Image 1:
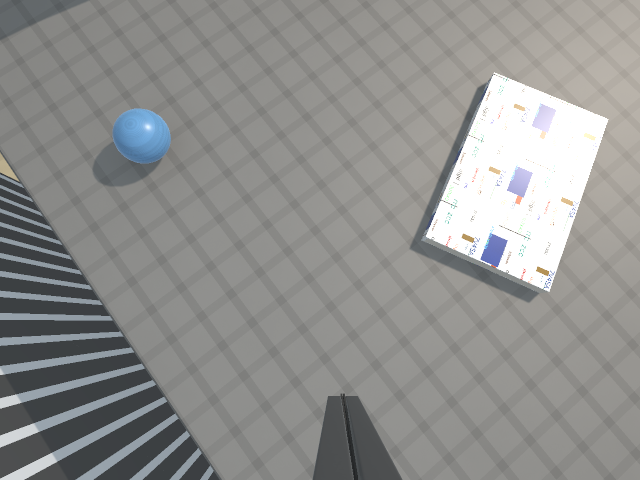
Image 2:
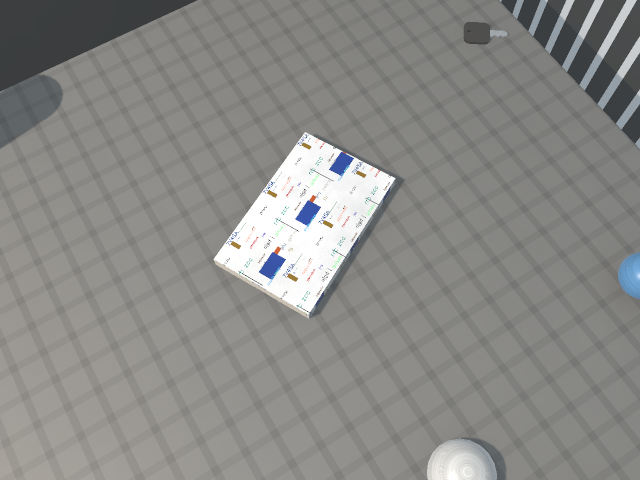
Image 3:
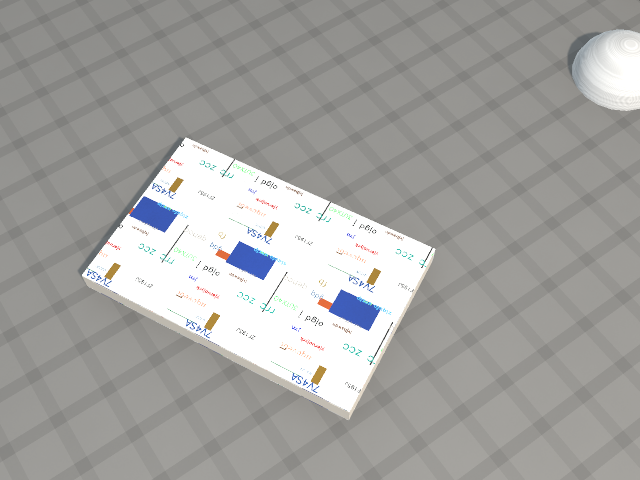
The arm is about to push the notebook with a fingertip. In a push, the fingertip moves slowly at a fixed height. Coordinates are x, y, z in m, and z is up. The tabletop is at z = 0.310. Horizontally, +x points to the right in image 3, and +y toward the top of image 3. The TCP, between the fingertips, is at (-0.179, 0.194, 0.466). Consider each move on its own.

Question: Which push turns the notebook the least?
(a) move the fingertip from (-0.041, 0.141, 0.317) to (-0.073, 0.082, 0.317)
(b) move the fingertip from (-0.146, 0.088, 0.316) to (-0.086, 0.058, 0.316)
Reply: (b)

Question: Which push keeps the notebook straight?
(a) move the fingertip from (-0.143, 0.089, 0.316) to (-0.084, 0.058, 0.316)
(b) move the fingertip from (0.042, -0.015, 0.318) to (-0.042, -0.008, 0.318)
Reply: (a)

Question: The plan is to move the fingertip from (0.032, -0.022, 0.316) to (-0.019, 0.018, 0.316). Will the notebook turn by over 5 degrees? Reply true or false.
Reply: false

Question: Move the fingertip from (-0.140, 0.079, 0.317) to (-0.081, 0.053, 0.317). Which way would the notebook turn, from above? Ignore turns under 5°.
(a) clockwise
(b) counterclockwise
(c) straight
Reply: c
